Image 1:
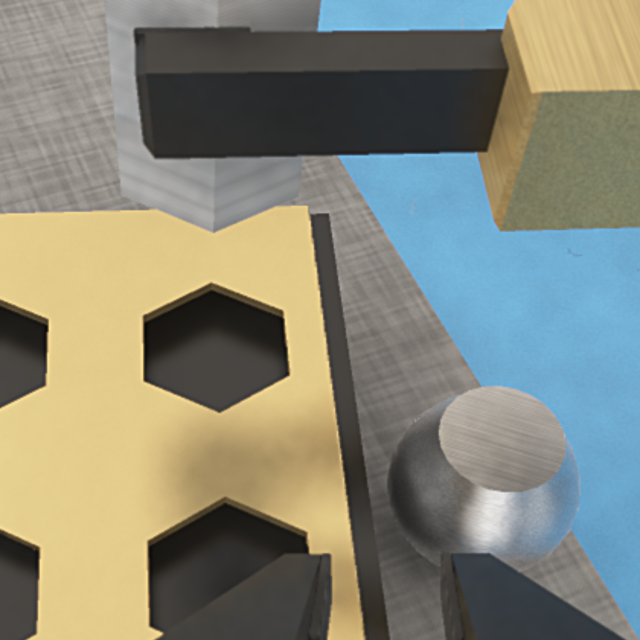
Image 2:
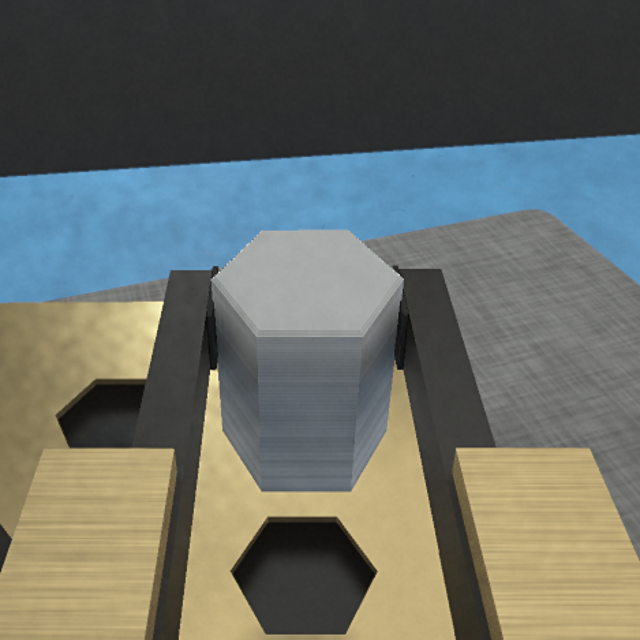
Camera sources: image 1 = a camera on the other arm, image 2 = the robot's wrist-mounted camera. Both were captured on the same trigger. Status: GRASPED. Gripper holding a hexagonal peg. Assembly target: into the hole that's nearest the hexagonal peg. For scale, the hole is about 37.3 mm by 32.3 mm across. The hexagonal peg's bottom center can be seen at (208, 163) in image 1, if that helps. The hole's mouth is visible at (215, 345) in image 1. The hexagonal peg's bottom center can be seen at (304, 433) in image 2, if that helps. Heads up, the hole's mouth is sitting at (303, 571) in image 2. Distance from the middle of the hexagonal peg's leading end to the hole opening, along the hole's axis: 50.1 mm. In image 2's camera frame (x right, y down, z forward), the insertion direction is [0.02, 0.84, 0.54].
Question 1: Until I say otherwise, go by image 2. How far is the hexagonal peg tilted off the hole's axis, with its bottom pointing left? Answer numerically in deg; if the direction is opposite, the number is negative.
0
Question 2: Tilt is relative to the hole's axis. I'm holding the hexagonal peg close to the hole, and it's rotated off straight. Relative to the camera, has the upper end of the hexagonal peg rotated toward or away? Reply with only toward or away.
toward
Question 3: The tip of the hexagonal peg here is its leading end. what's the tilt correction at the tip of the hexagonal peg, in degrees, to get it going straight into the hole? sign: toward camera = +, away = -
+3°
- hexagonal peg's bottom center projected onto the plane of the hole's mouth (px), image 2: (302, 572)
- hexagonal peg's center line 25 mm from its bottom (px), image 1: (210, 32)
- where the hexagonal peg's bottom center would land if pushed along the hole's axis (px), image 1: (216, 345)
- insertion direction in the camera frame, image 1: [-0.05, 0.46, 0.88]
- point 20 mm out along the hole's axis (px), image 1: (212, 282)
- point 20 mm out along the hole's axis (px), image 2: (304, 520)
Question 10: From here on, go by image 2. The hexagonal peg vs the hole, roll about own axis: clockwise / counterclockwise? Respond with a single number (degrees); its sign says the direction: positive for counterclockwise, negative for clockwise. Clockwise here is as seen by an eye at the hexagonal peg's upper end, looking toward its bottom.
0
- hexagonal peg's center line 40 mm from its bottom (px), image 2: (307, 290)
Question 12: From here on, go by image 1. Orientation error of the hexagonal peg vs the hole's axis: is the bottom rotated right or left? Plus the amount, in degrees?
left, 3°
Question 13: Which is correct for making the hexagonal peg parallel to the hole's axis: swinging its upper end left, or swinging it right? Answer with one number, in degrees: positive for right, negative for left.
-3
